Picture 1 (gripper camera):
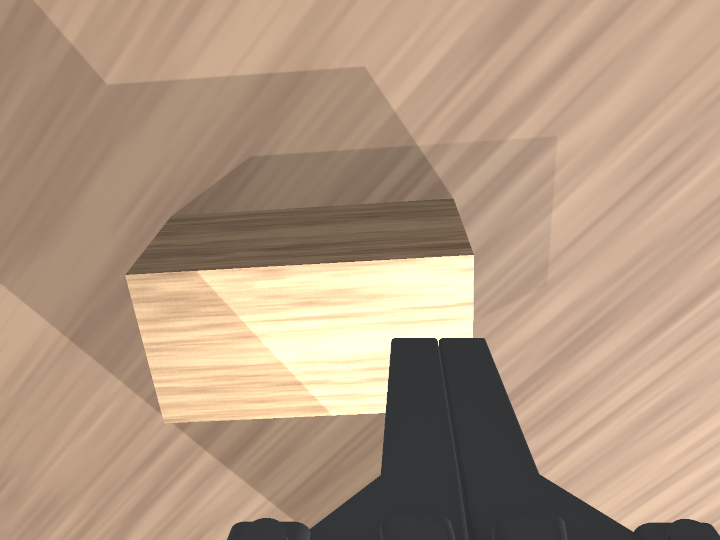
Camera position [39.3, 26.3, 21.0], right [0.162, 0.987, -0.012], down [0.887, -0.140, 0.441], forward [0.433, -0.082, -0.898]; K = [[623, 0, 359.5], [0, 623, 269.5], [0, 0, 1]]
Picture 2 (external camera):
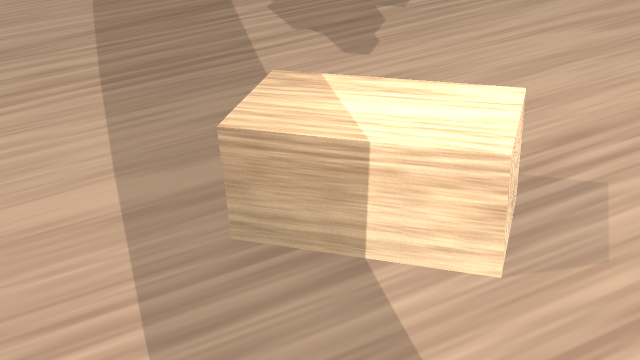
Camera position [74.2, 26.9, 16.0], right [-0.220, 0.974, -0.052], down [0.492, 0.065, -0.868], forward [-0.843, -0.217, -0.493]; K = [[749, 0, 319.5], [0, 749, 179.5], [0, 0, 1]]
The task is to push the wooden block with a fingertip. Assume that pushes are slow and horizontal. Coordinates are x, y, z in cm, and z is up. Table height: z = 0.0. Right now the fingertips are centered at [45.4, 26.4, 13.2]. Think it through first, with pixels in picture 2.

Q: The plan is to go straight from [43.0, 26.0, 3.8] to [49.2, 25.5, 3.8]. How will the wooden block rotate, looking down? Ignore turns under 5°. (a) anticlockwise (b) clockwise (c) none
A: Center of mass: [376, 164]
Path: [473, 69] to [448, 130]
Looking along the push, its line passes 2.6 cm left of the center of mass.
Pushing on the left turns it clockwise.
Answer: b
